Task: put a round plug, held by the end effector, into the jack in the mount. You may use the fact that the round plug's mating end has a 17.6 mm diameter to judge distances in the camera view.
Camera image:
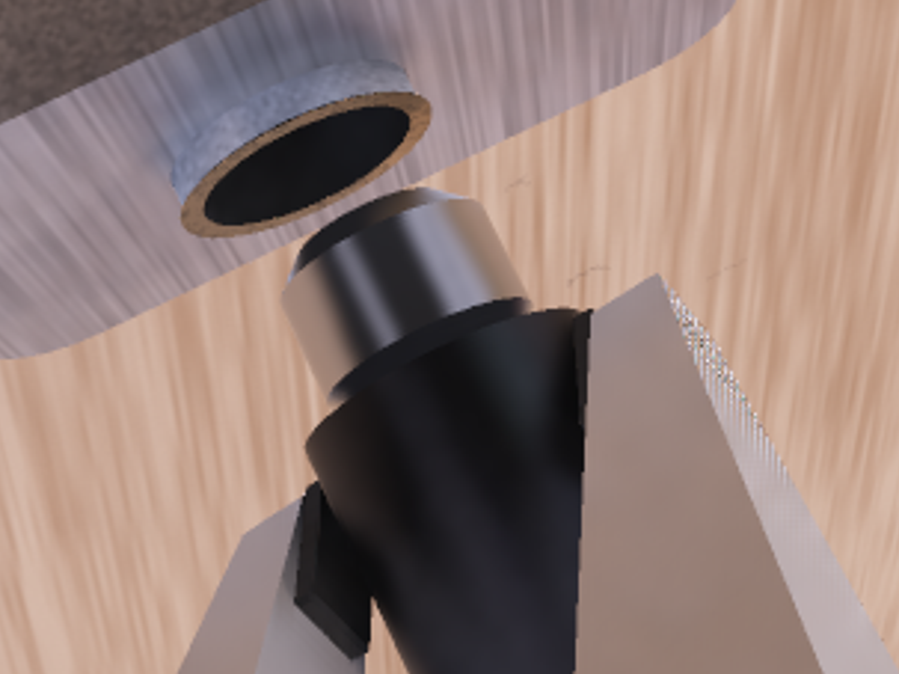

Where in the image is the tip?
(368, 228)

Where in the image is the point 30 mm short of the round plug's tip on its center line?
(538, 574)

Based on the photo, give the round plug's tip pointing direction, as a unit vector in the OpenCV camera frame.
[-0.43, -0.85, 0.30]

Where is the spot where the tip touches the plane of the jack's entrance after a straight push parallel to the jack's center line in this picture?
(326, 142)

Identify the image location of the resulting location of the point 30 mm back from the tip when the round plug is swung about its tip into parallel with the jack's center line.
(538, 574)

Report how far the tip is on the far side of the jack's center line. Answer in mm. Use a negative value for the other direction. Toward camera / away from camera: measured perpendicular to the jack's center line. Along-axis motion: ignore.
-3.3

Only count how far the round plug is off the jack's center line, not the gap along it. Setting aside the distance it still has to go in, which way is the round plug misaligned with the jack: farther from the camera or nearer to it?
Nearer
